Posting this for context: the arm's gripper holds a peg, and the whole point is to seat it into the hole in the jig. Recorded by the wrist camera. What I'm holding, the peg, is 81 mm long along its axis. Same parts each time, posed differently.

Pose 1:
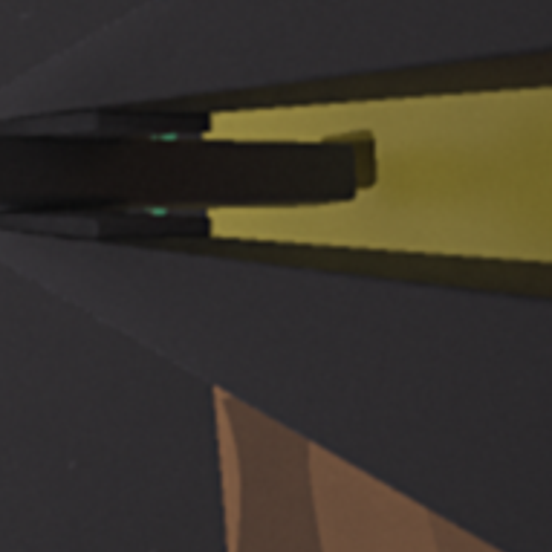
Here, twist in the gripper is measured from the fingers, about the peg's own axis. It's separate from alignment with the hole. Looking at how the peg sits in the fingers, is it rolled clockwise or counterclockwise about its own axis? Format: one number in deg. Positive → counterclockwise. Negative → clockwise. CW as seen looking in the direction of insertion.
6.4
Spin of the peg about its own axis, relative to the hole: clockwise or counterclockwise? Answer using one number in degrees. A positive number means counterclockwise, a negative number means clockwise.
1.2
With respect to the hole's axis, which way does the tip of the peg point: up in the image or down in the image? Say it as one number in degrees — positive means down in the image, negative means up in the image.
-0.4
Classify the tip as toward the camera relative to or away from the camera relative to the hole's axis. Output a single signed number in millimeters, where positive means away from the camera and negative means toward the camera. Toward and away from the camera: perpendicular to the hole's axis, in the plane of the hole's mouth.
-5.0
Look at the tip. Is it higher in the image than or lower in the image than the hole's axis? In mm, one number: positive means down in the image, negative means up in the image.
2.0
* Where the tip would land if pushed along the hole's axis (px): (369, 175)
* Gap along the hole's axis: 8.6 mm

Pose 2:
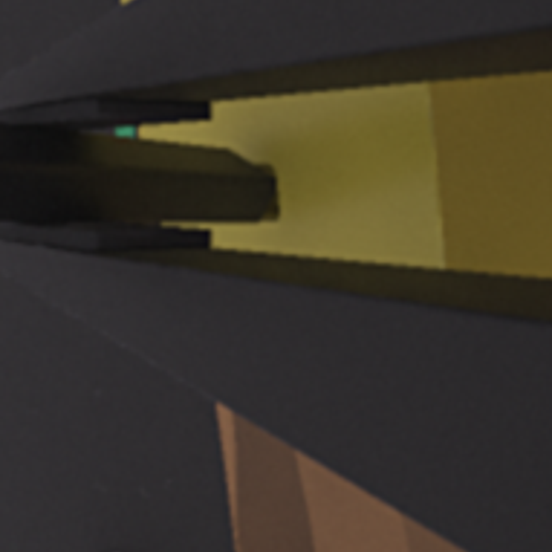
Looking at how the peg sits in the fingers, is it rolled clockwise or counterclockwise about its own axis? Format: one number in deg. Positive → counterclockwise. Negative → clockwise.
-28.6
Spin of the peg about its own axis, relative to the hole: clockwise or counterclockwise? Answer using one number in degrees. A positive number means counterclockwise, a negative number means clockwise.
-29.8
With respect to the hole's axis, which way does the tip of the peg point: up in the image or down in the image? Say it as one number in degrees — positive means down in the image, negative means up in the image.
6.0
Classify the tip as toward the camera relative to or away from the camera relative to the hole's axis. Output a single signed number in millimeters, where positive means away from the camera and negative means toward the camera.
-0.9
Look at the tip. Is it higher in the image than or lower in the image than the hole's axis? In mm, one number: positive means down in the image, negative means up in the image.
-1.4
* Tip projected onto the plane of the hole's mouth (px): (256, 183)
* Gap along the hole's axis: 3.0 mm

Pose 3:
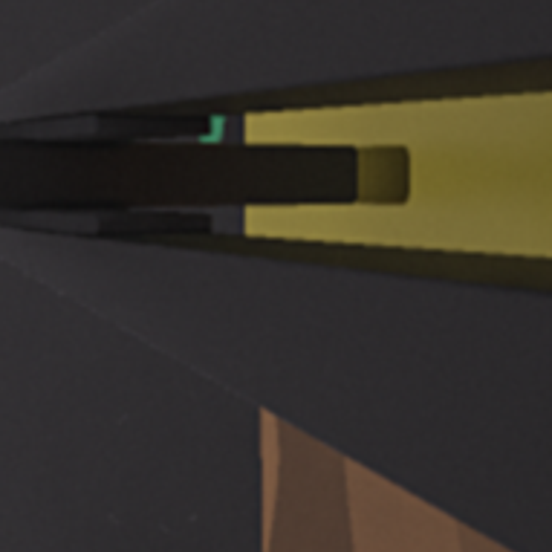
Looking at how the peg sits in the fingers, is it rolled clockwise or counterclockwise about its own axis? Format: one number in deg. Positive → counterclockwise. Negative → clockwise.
0.0
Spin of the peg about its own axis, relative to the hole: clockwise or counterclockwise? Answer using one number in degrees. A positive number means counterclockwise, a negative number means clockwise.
0.0
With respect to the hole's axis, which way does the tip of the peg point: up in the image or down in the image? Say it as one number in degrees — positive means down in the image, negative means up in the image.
0.0
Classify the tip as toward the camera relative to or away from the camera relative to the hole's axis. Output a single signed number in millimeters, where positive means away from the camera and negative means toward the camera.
0.0
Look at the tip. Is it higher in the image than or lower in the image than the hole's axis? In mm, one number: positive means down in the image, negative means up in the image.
0.0
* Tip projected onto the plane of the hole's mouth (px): (380, 174)
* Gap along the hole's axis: 9.5 mm

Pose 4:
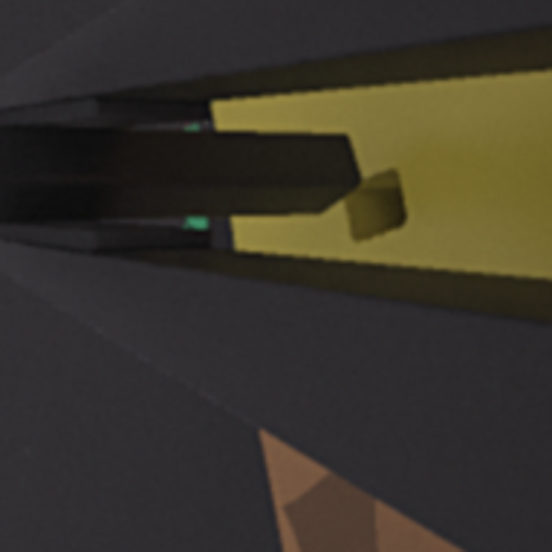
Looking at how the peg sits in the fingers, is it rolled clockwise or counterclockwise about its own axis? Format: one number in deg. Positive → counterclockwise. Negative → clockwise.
26.0
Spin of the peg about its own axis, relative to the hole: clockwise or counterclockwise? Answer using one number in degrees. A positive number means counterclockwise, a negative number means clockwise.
9.4
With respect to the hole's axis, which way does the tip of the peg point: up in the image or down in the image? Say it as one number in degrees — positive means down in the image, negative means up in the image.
-0.5
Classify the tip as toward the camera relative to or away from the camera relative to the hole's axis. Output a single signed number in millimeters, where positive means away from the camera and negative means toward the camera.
0.0
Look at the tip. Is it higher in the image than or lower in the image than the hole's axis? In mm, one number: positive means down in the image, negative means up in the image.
-4.5
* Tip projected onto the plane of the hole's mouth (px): (373, 175)
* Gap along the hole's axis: 8.5 mm

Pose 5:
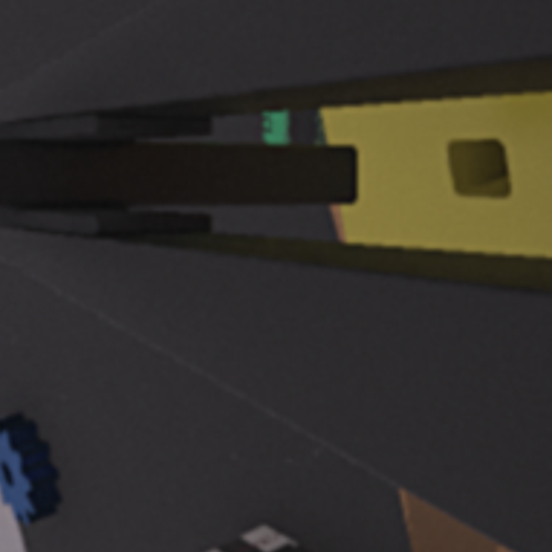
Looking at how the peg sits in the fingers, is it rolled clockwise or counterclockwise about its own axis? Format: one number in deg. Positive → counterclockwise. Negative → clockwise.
0.0
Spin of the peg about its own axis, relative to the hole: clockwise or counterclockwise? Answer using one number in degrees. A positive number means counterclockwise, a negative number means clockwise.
0.0
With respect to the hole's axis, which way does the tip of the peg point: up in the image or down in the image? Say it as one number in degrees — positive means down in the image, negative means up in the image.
14.2
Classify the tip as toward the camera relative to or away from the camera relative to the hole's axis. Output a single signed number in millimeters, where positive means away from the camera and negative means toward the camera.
6.5
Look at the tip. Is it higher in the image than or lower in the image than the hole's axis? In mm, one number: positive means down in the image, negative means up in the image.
-6.7
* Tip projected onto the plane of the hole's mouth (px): (435, 137)
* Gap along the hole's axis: 22.3 mm

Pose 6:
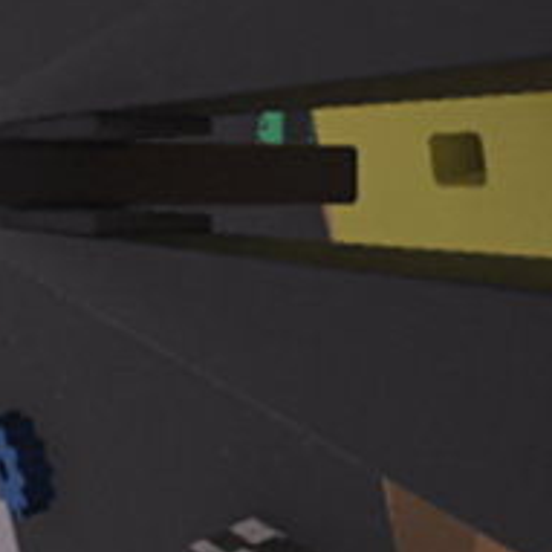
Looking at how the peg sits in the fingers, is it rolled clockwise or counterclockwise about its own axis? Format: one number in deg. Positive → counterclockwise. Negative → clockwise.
0.0
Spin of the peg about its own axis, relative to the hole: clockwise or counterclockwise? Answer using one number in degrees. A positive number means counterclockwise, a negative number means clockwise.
0.0
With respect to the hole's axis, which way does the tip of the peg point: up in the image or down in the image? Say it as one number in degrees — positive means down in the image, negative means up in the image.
12.6
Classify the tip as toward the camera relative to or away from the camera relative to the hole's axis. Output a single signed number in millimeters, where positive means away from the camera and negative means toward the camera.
-3.0
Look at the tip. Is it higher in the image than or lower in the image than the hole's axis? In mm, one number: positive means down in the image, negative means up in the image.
-3.6
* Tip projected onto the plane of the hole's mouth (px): (462, 133)
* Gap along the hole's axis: 28.5 mm
